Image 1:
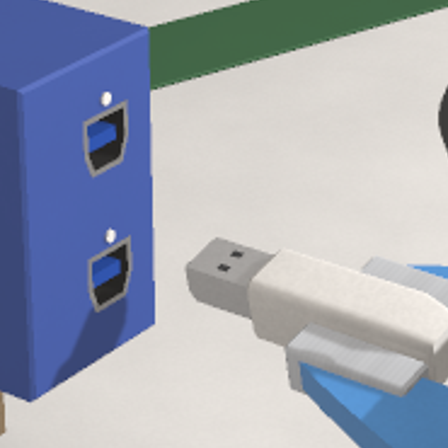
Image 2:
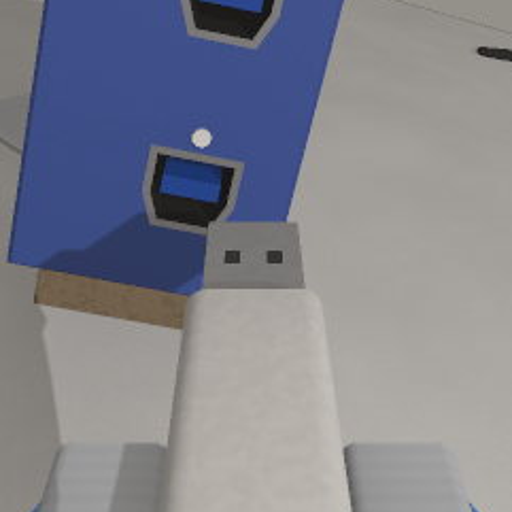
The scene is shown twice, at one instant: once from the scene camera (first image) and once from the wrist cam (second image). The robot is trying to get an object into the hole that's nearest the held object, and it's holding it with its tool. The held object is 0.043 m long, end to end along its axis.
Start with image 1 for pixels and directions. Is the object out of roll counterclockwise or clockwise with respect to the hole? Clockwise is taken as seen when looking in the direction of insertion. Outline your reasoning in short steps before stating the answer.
Across its tip, its midline runs from (199, 251) to (206, 290)
Matched to the hole, that would run from (202, 248) to (203, 292)
So it's rolled about 12° counterclockwise
=> Counterclockwise
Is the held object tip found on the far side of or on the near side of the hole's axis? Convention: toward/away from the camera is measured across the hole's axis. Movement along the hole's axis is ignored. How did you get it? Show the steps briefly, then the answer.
Image 1: tip at (202, 270), hole at (110, 275)
Image 2: tip at (253, 255), hole at (189, 192)
Let g be the gap along the axis, d the offset away from image 1's camera, and s the offset downward in image 1
s ≈ -5.1 mm
In image 1 it looks 12.8 mm out along the axis: 0.82 g + 0.57 d = 12.8
In image 2 it looks 6.7 mm across the axis (right is positive): 0.81 d - 0.58 s = 6.7
Solving: g = 12.4 mm, d = 4.6 mm
=> Far side
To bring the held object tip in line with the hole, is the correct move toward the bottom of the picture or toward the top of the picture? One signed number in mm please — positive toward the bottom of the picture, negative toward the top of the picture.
5.1
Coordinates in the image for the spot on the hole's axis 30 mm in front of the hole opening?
(274, 331)
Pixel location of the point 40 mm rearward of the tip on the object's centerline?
(432, 346)
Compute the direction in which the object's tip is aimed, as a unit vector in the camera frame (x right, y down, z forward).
[-0.80, -0.22, 0.55]
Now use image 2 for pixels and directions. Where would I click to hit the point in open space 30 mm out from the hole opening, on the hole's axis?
(154, 406)
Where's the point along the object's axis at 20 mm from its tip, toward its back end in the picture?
(254, 430)
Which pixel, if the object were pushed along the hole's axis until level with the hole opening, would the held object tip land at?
(253, 190)
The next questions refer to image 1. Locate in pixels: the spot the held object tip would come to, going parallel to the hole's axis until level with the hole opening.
(137, 249)
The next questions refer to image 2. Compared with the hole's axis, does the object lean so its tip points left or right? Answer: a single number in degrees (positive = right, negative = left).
0
